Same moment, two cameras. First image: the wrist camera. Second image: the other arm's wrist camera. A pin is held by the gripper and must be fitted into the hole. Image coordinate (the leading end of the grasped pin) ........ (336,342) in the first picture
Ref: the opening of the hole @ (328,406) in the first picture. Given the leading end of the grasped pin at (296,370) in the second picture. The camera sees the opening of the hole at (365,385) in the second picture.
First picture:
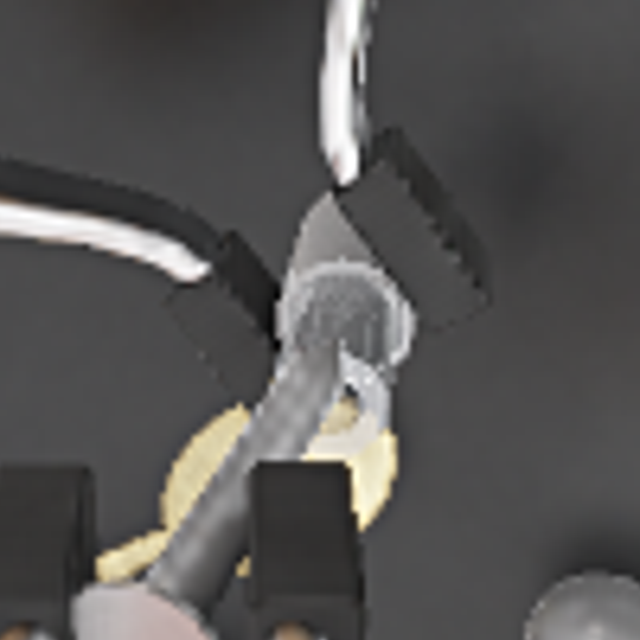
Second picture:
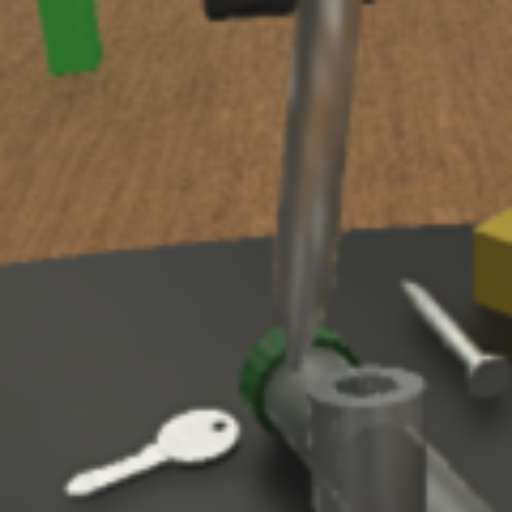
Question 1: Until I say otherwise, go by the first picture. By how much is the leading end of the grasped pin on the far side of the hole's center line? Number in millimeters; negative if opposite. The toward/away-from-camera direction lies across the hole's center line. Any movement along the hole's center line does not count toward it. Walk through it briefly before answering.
The first picture: tip at (336,342), hole at (328,406)
The second picture: tip at (296,370), hole at (365,385)
Let g be the gap along the axis, d the offset away from the first picture's camera, and s the offset to the right in the first picture
s ≈ -0.4 mm
In the first picture it looks -5.9 mm out along the axis: 0.45 g + 0.89 d = -5.9
In the second picture it looks 1.7 mm out along the axis: 0.94 g + 0.22 d + 0.25 s = 1.7
Solving: g = 3.9 mm, d = -8.6 mm
Answer: -8.6
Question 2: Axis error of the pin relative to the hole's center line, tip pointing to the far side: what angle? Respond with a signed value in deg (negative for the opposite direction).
-2
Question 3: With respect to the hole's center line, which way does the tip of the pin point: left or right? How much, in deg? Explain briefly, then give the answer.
Tip at (336,342)
30 mm back along its center line: (237,499)
If it were straight, that would be at (303,504)
The difference has a component of 65.8 px left
At about 13.18 px/mm, that's 65.8 / 13.18 = 5.0 mm
Its rear end leans asin(5.0 / 30) = 10° that way, so its tip points right
Answer: 10 degrees right
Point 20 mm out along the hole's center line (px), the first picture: (308,510)
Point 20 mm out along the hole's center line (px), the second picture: (358,183)
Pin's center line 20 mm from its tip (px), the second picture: (314,159)
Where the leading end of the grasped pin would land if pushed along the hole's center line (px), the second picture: (299,409)
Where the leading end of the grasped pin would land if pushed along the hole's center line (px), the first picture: (339,325)
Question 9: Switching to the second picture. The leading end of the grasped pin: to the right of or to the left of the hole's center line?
Left
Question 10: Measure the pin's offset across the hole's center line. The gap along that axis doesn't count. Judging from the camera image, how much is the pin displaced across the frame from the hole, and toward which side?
6.4 mm toward the left
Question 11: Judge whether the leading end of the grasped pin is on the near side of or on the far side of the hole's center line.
Near side
